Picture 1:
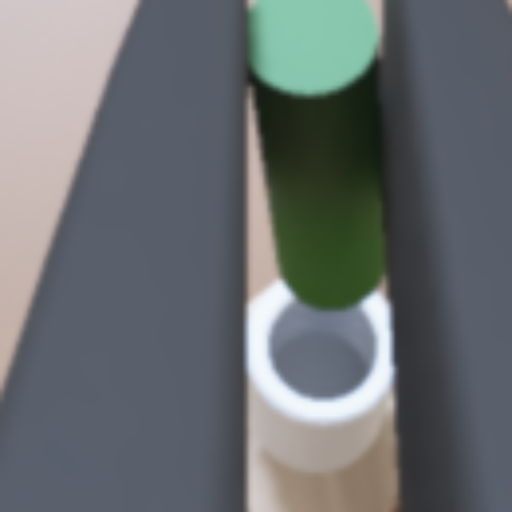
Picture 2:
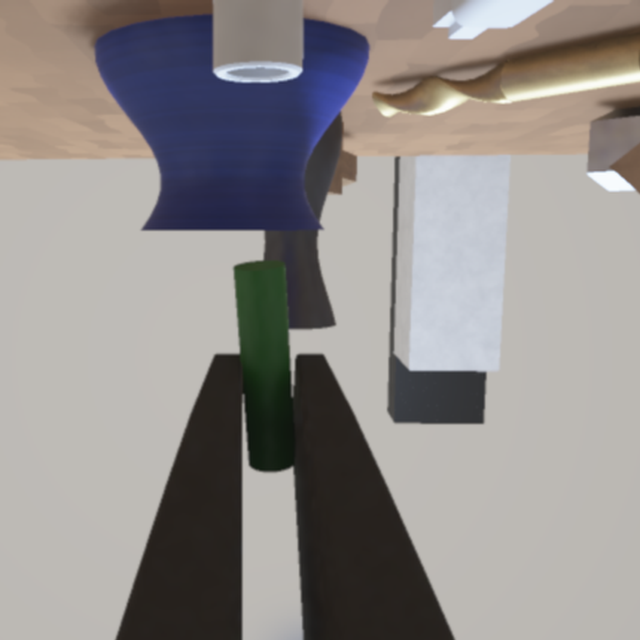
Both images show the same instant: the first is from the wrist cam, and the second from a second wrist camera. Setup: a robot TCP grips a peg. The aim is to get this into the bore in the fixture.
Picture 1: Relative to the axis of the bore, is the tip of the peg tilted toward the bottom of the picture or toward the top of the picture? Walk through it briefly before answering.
Tip at (332, 259)
20 mm back along its center line: (318, 116)
If it were straight, that would be at (344, 164)
The difference has a component of 48.7 px toward the top of the picture
At about 17.07 px/mm, that's 48.7 / 17.07 = 2.9 mm
Its tail end leans asin(2.9 / 20) = 8° that way, so its tip points toward the bottom of the picture
=> Down
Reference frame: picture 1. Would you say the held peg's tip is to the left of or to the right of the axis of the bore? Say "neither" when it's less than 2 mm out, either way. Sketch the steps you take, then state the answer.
Tip at (332, 259), bore at (323, 345)
Gap along the axis ≈ 25.0 mm
Pushed straight in, it lands at (320, 348)
Its miss has a component of 2.7 px to the left
Scale that way ≈ 13.27 px/mm
Offset = 2.7 / 13.27 = 0.2 mm
=> neither
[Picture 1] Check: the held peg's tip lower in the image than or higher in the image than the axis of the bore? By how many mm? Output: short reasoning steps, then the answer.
Tip at (332, 259), bore at (323, 345)
Gap along the axis ≈ 25.0 mm
Pushed straight in, it lands at (320, 348)
Its miss has a component of 2.5 px toward the bottom of the picture
Scale that way ≈ 13.2 px/mm
Offset = 2.5 / 13.2 = 0.2 mm
=> Lower, 0.2 mm
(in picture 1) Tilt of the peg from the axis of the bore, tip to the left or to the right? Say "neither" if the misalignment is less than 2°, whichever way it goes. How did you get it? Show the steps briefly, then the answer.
Tip at (332, 259)
20 mm back along its center line: (318, 116)
If it were straight, that would be at (344, 164)
The difference has a component of 25.3 px to the left
At about 17.91 px/mm, that's 25.3 / 17.91 = 1.4 mm
Its tail end leans asin(1.4 / 20) = 4° that way, so its tip points to the right
=> Right
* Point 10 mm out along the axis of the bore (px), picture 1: (327, 313)
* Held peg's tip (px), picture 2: (259, 265)
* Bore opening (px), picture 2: (257, 74)
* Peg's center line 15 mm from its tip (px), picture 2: (266, 369)
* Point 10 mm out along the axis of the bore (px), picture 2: (257, 152)
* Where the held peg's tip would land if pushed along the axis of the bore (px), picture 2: (259, 74)
